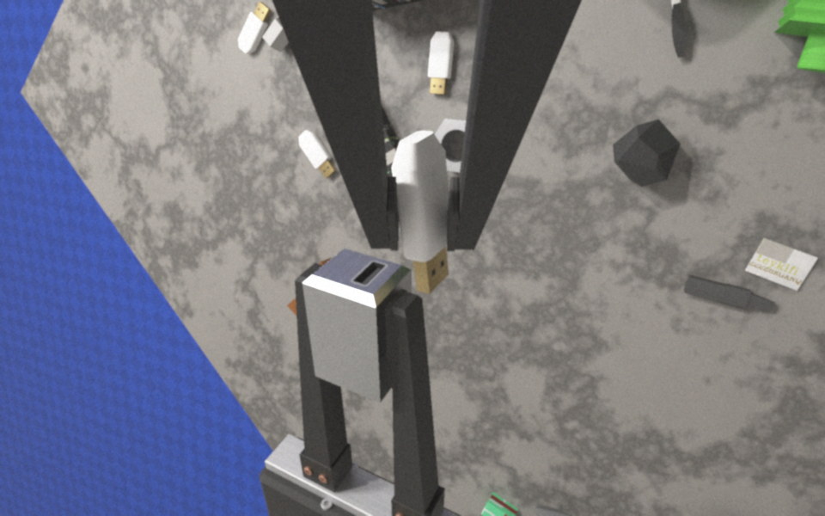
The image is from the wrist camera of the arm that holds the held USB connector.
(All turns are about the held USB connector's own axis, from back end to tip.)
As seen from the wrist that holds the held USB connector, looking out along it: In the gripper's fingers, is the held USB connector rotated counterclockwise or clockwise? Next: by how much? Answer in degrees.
31° clockwise

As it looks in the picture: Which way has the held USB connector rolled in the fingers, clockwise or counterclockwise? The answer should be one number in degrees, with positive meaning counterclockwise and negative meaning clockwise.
-31
